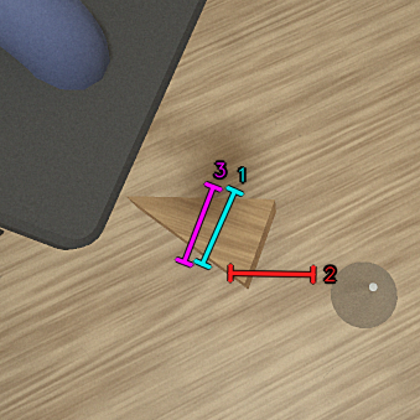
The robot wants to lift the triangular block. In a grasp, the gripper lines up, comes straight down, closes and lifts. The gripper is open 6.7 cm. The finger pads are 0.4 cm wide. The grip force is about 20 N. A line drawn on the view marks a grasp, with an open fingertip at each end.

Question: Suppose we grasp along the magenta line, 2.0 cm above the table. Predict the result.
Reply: It's held firmly, and lifts cleanly.
